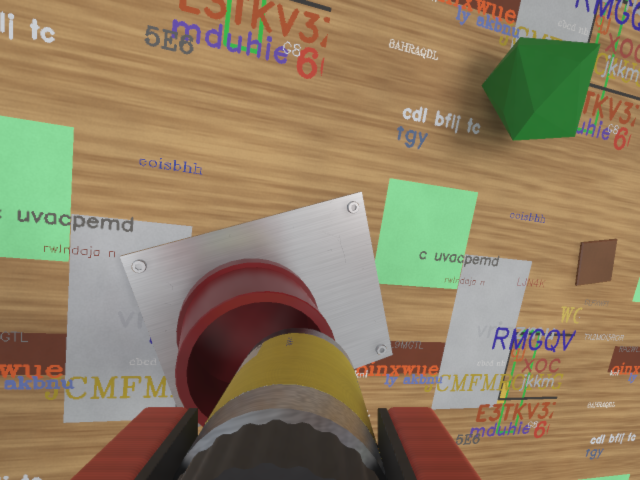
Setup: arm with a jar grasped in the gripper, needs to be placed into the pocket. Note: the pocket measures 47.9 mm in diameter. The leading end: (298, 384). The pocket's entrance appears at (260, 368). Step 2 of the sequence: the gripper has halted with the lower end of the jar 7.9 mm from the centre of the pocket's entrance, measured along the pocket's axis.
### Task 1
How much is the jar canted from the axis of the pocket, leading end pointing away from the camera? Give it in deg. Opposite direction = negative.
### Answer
16
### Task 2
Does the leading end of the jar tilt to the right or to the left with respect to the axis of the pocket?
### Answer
Right
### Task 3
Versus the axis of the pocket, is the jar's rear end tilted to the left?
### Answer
Yes
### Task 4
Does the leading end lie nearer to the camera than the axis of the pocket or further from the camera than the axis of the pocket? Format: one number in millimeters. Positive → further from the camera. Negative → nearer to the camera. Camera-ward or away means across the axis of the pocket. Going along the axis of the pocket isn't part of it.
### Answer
5.8
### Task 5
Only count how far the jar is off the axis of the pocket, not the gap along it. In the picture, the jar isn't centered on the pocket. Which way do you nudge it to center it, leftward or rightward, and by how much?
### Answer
Leftward, 10.0 mm
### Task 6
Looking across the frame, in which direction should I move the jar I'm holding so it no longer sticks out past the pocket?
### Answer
To the left.
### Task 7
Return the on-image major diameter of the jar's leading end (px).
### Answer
104 px
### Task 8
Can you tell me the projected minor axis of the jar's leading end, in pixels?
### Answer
104 px
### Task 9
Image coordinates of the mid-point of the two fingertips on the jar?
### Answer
(288, 458)
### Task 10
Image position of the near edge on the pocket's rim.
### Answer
(240, 306)
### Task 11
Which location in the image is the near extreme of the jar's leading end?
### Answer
(284, 334)
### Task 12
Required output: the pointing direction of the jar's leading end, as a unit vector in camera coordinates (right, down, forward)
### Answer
[0.00, 0.00, 1.00]
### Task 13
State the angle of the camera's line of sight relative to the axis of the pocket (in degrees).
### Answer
31°
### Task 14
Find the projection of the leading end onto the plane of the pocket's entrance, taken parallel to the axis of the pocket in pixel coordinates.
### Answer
(293, 372)
